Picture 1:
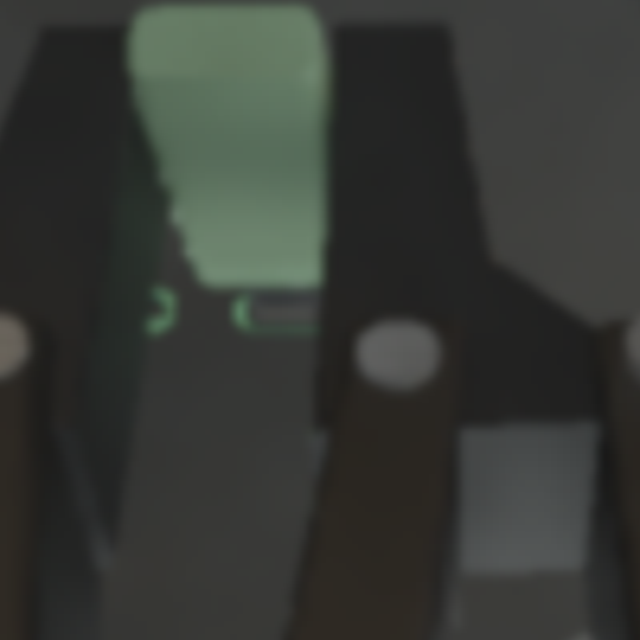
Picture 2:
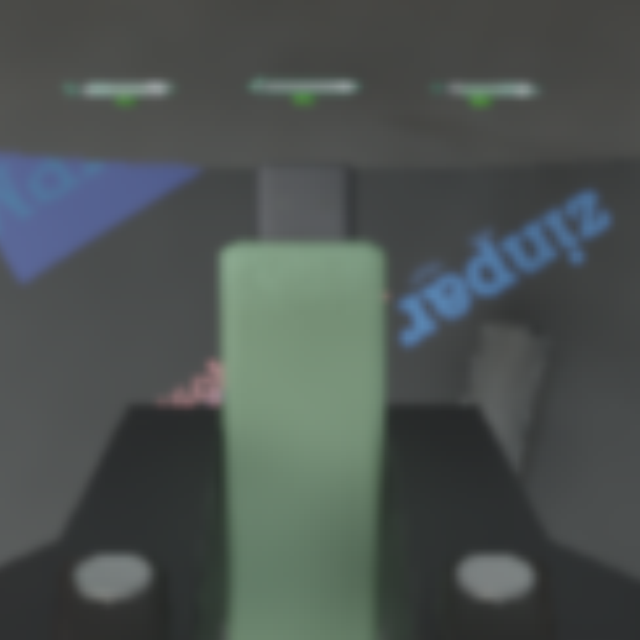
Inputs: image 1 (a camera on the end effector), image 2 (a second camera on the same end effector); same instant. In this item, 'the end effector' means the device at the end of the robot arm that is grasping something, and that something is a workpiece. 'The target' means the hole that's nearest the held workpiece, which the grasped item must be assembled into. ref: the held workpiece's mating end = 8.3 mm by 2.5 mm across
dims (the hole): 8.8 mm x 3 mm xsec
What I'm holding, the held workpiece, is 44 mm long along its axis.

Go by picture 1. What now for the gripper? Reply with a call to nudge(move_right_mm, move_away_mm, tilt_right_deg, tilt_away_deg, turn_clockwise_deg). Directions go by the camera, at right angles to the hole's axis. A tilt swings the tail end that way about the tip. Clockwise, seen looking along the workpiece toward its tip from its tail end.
nudge(0.0, 0.0, 0, 0, 0)
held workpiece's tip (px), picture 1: (281,285)
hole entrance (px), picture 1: (288,311)
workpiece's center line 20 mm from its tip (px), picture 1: (259,194)
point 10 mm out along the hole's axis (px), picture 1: (278,272)
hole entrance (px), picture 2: (304,86)
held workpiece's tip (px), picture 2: (304,165)
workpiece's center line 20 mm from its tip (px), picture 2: (304,400)
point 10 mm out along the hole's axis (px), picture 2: (304,201)
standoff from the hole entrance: 6.9 mm
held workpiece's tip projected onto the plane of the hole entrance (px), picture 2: (304,86)
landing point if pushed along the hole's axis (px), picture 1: (288,311)
